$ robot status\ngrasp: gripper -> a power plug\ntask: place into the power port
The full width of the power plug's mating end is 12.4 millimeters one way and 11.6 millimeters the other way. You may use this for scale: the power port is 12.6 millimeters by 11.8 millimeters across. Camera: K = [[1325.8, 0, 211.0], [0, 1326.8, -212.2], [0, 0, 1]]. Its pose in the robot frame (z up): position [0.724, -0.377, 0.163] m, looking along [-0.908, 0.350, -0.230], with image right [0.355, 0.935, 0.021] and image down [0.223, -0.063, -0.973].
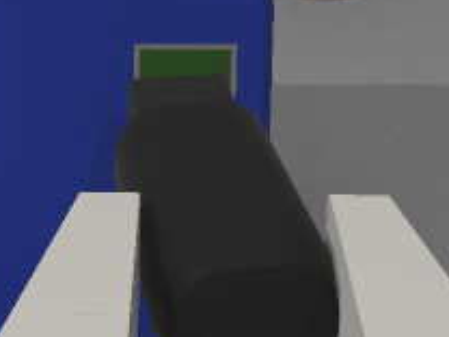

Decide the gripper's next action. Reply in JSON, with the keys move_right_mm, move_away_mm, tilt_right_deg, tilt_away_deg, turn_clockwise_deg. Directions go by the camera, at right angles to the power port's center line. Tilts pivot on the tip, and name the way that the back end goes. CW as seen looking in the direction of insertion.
{"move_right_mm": 1.4, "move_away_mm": -0.5, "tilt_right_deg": -9, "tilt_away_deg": 3, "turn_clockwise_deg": 0}

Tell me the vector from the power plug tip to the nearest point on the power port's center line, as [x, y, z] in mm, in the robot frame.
[0.5, 1.3, 0.5]

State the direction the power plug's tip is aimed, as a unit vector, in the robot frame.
[-0.98, 0.17, -0.05]

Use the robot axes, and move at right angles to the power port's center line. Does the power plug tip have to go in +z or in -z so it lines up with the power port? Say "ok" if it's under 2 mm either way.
ok
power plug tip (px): (174, 116)
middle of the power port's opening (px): (184, 88)
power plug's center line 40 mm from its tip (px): (237, 278)
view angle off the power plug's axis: 26 deg
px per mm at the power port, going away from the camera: 6.7
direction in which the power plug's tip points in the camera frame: [-0.19, -0.18, 0.97]
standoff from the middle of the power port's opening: 7 mm
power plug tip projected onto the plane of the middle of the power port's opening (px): (174, 92)
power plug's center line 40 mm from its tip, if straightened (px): (174, 299)
